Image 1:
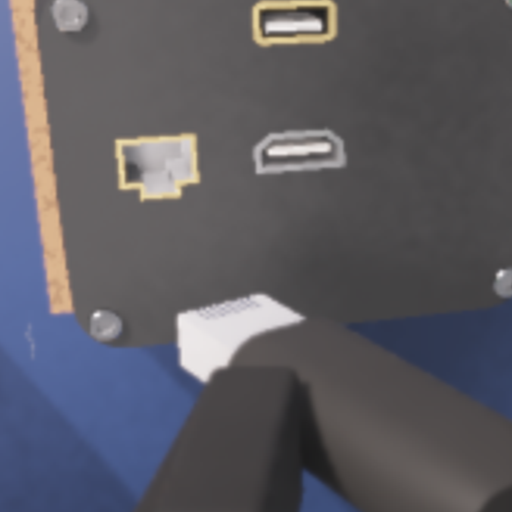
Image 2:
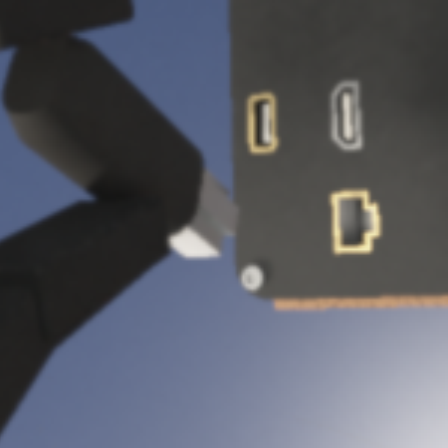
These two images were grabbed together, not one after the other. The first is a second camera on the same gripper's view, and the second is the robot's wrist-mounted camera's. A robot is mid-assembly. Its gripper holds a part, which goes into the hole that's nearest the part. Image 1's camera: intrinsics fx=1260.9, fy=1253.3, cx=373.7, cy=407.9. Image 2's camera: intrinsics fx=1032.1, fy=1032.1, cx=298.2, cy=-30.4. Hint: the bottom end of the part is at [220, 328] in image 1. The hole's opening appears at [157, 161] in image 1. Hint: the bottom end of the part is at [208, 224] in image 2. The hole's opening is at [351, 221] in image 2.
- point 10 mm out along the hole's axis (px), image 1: [164, 176]
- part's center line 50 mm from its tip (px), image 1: [481, 496]
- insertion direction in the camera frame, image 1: [-0.26, -0.42, 0.87]
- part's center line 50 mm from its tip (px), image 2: [57, 91]
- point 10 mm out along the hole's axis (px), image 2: [337, 221]
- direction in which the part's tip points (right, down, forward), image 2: [0.35, 0.55, 0.76]
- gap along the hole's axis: 79.2 mm
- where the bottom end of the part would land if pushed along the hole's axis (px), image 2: [356, 226]
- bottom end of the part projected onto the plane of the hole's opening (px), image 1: [151, 168]
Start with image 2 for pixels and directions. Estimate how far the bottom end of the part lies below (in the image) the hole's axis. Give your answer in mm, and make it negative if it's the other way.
1.2
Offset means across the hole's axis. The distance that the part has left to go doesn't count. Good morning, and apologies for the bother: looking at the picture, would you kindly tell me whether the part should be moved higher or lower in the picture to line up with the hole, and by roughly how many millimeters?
Higher, by 1.2 mm
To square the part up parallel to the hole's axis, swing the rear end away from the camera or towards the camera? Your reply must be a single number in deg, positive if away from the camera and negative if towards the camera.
0
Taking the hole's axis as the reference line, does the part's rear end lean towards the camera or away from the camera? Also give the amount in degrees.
0°
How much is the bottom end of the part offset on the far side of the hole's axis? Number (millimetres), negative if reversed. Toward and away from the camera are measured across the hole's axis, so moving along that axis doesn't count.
-1.2
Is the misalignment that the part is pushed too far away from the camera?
No
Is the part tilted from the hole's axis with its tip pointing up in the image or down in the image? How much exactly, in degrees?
down, 20°
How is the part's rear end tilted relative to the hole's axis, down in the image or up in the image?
up
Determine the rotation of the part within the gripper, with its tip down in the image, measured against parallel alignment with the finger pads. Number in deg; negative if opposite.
38
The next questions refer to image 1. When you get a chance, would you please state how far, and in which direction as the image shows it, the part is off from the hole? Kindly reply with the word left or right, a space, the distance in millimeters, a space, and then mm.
left 1.5 mm
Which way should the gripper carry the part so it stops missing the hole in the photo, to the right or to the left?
It should carry it to the right.
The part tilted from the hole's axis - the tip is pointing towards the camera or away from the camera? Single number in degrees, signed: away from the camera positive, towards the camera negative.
-8
